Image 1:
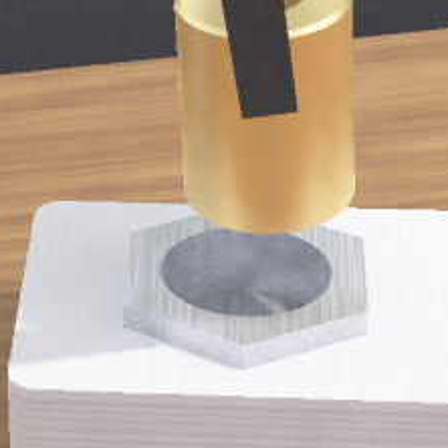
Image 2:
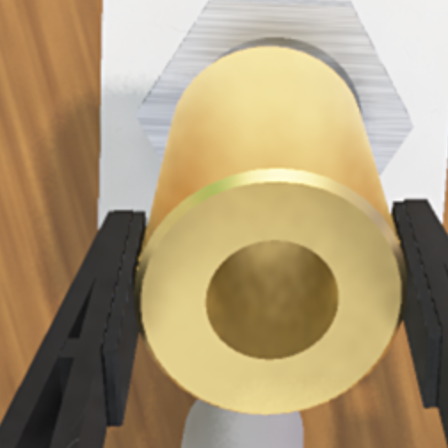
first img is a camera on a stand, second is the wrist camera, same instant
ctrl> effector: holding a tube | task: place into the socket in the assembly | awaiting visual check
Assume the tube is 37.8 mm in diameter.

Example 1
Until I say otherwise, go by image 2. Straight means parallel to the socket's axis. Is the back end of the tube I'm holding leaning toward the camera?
No.
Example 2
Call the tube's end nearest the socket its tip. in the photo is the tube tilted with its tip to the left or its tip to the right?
left
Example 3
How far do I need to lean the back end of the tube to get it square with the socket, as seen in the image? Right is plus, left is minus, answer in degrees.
-3°
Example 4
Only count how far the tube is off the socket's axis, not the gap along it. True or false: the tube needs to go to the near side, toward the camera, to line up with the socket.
False
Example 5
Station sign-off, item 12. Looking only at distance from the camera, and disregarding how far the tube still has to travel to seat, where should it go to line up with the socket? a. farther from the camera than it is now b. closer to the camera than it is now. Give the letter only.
a
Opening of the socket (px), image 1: [245, 270]
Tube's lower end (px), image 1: [269, 187]
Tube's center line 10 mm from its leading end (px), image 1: [267, 148]
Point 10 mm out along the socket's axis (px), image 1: [246, 232]
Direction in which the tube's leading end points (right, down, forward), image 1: [0.08, 0.89, 0.45]
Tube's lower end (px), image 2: [267, 138]
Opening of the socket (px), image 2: [275, 121]
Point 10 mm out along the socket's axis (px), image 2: [274, 139]
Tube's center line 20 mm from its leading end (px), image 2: [268, 191]
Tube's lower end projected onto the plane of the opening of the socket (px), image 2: [270, 100]
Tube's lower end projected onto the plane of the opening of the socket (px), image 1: [267, 267]
